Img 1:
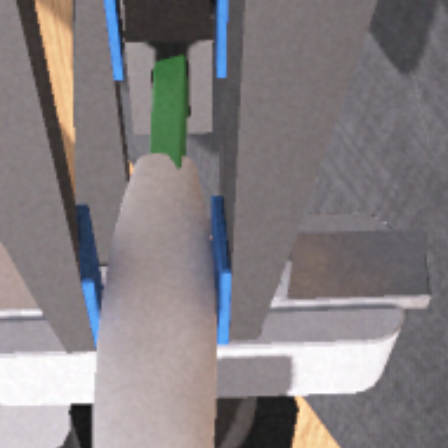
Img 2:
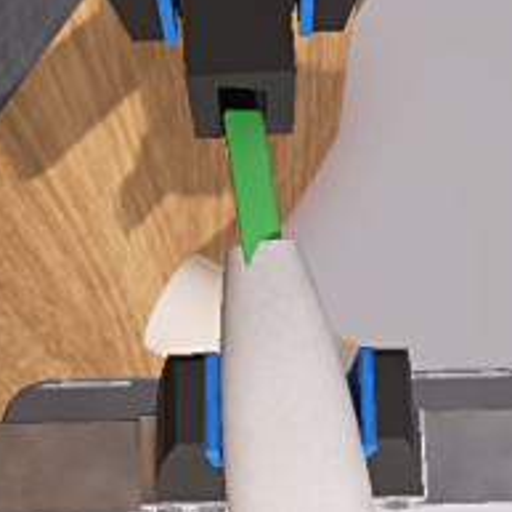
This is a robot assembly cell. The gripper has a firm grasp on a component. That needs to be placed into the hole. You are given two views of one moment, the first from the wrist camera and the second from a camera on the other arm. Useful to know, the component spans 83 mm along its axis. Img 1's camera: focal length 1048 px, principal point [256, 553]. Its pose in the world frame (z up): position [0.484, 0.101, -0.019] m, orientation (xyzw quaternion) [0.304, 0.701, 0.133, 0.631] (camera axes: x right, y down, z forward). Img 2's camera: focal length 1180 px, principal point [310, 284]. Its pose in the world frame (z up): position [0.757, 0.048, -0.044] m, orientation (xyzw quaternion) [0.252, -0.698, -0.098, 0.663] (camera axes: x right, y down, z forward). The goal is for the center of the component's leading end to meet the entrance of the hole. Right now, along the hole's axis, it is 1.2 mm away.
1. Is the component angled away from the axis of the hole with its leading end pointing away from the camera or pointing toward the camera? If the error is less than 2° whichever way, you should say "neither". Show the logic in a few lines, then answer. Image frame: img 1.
Leading end at [171, 83]
50 mm back along its center line: [157, 388]
If it were straight, that would be at [186, 389]
The difference has a component of 0.6 px toward the camera
At about 2.98 px/mm, that's 0.6 / 2.98 = 0.2 mm
Its back end leans asin(0.2 / 50) = 0° that way
Final answer: neither

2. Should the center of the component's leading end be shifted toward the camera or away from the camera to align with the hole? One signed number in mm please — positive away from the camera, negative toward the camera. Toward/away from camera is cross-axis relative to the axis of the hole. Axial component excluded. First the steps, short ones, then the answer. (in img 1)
Img 1: leading end at [171, 83], hole at [171, 90]
Img 2: leading end at [243, 125], hole at [242, 107]
Let g be the gap along the axis, d the offset away from img 1's camera, and s the offset to the right in img 1
s ≈ 0.1 mm
In img 1 it looks -0.9 mm out along the axis: 0.78 g + 0.63 d = -0.9
In img 2 it looks 2.3 mm out along the axis: 0.93 g - 0.37 d = 2.3
Solving: g = 1.3 mm, d = -3.0 mm
Final answer: 3.0

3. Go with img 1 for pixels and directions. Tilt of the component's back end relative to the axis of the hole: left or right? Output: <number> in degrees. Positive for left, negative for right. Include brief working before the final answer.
Leading end at [171, 83]
50 mm back along its center line: [157, 388]
If it were straight, that would be at [186, 389]
The difference has a component of 29.1 px left
At about 7.23 px/mm, that's 29.1 / 7.23 = 4.0 mm
Its back end leans asin(4.0 / 50) = 5° that way, so its leading end points right
Final answer: 5
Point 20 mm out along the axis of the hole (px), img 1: [176, 204]
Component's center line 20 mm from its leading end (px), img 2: [266, 281]
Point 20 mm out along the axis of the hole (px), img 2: [252, 267]
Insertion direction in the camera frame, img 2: [-0.07, -0.97, 0.22]
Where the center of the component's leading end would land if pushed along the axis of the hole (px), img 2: [242, 116]
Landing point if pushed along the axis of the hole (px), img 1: [170, 76]
